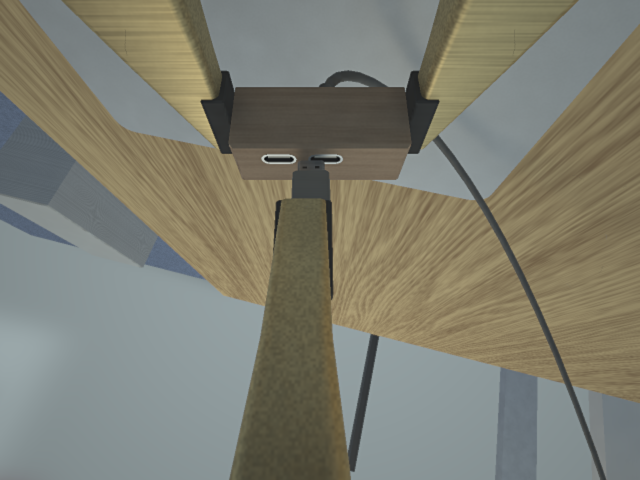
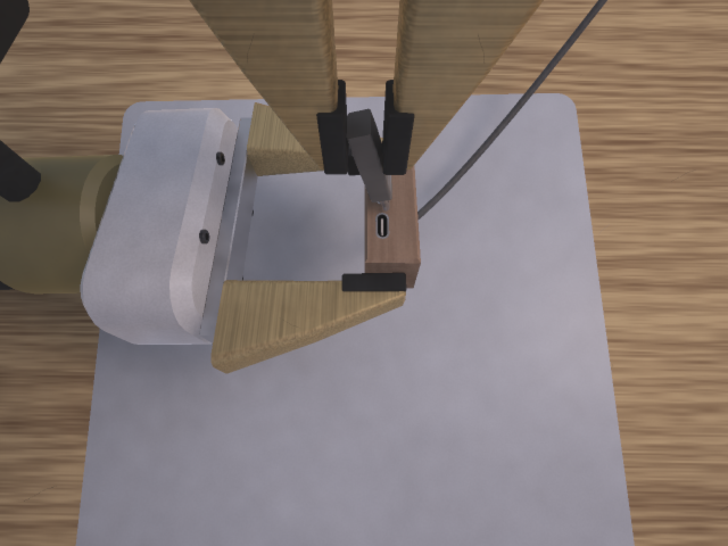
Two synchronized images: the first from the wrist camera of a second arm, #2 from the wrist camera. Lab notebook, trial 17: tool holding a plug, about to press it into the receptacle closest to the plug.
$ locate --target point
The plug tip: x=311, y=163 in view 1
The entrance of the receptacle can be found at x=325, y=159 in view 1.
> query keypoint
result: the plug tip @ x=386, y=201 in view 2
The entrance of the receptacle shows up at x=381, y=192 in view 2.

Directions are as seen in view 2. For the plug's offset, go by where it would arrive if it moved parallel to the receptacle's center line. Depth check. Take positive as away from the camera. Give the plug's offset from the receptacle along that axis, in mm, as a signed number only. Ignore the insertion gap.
-4.2
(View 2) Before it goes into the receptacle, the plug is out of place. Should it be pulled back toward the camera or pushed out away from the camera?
Pushed out
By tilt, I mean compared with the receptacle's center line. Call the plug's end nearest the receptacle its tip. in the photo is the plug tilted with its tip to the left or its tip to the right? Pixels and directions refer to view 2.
right
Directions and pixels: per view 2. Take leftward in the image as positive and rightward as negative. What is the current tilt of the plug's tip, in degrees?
-15°
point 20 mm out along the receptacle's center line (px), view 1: x=325, y=219
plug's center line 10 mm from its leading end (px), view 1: x=311, y=186
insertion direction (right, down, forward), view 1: [0.00, -0.93, 0.38]
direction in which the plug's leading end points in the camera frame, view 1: [-0.02, -0.80, 0.60]
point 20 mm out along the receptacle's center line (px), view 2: x=384, y=153
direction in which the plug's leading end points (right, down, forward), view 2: [0.25, 0.43, 0.87]
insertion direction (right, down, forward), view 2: [0.00, 0.43, 0.91]
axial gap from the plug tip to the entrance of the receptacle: 0.4 mm
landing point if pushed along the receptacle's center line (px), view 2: x=386, y=202
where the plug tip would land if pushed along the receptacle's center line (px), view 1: x=311, y=162
